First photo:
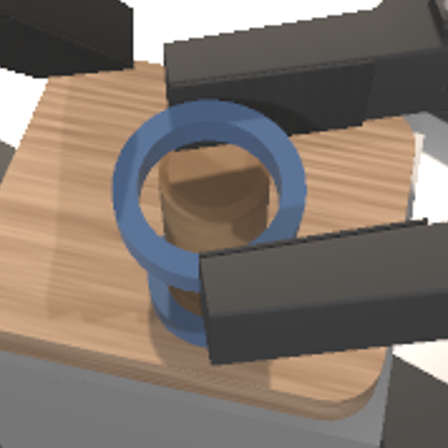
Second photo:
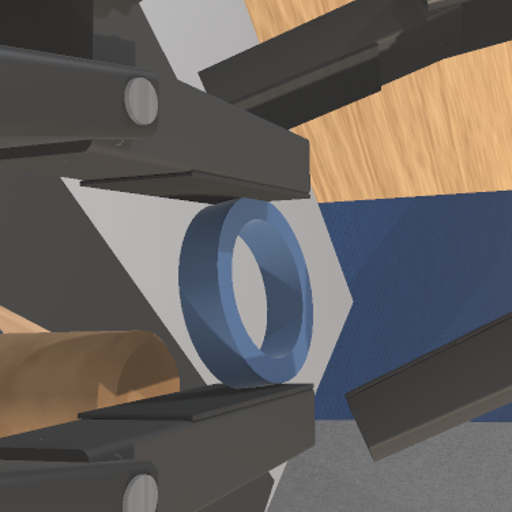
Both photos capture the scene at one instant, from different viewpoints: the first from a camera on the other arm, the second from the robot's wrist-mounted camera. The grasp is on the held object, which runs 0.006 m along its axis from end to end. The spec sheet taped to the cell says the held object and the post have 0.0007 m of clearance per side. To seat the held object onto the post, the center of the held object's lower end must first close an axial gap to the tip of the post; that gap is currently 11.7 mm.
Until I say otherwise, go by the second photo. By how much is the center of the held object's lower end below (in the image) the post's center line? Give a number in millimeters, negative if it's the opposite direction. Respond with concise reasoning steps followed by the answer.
Leading end at (232, 295), post at (149, 395)
Gap along the axis ≈ 11.7 mm
Pushed straight on, it lands at (161, 297)
Its miss has a component of 97.2 px toward the top of the picture
Scale that way ≈ 7.12 px/mm
Offset = 97.2 / 7.12 = 13.7 mm
Final answer: -13.7

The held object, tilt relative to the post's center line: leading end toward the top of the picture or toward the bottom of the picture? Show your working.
Leading end at (232, 295)
10 mm back along its center line: (295, 282)
If it were straight, that would be at (296, 293)
The difference has a component of 10.9 px toward the top of the picture
At about 7.28 px/mm, that's 10.9 / 7.28 = 1.5 mm
Its tail end leans asin(1.5 / 10) = 9° that way, so its leading end points toward the bottom of the picture
Final answer: Down

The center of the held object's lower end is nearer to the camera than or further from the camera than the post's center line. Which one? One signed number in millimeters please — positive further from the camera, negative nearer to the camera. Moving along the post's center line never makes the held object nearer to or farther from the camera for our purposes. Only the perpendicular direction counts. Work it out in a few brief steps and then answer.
The second photo: leading end at (232, 295), post at (149, 395)
The first photo: leading end at (209, 203), post at (214, 167)
Let g be the gap along the axis, d the offset away from the second photo's camera, and s the offset downward in the second photo
s ≈ -13.7 mm
In the second photo it looks 10.1 mm out along the axis: 0.82 g + 0.57 d + 0.04 s = 10.1
In the first photo it looks -0.8 mm across the axis (right is positive): -1.0 d - 0.07 s = -0.8
Solving: g = 11.8 mm, d = 1.8 mm
Final answer: 1.8
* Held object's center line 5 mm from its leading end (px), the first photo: (209, 188)
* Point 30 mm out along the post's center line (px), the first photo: (210, 41)
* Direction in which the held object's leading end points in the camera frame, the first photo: [-0.06, 0.45, 0.89]
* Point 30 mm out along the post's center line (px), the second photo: (346, 395)
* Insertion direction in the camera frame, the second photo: [-0.95, 0.07, 0.29]
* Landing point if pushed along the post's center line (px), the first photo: (210, 243)

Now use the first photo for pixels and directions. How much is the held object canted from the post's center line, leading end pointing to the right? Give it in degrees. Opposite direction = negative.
-1

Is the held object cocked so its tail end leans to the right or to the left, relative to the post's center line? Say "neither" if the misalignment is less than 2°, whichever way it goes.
neither

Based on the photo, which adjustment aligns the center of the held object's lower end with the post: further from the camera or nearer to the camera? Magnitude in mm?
Further, 13.7 mm

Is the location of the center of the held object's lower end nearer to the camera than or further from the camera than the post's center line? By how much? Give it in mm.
Nearer, 13.7 mm
